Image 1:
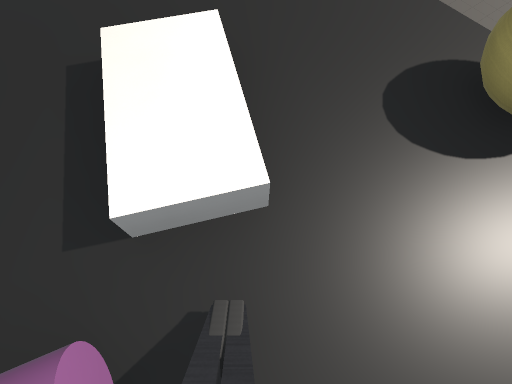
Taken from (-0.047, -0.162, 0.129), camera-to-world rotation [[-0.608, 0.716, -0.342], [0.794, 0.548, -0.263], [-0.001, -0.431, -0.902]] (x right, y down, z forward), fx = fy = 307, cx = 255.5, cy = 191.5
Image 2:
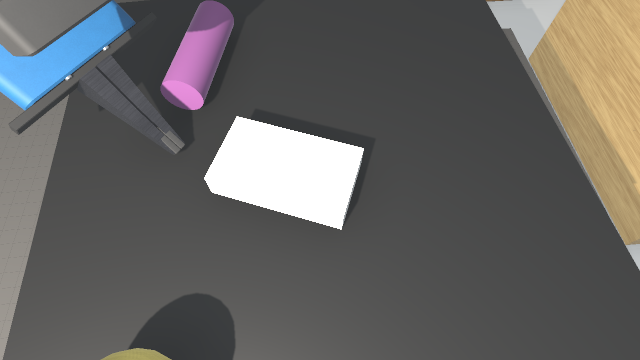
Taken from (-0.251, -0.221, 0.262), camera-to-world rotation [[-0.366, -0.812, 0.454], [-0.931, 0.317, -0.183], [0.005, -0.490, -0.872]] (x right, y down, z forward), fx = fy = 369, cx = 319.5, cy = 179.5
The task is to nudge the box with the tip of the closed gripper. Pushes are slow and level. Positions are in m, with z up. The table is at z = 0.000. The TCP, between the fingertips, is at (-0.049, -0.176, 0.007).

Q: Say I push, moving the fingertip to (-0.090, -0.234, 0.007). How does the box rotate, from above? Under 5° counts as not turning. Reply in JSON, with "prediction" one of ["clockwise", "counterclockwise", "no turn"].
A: {"prediction": "no turn"}

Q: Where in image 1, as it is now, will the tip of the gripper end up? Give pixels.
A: (190, 155)

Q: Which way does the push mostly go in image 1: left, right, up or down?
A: up
